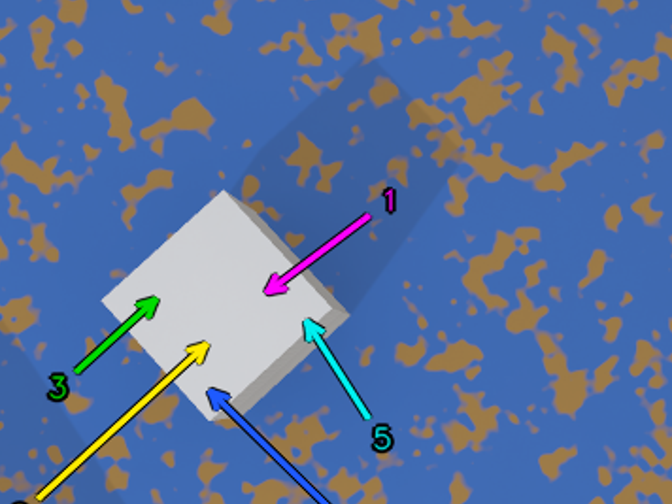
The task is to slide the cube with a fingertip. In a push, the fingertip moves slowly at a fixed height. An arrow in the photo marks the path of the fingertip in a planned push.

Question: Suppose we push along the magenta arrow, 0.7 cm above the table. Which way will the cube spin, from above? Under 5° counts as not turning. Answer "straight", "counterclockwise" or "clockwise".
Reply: straight
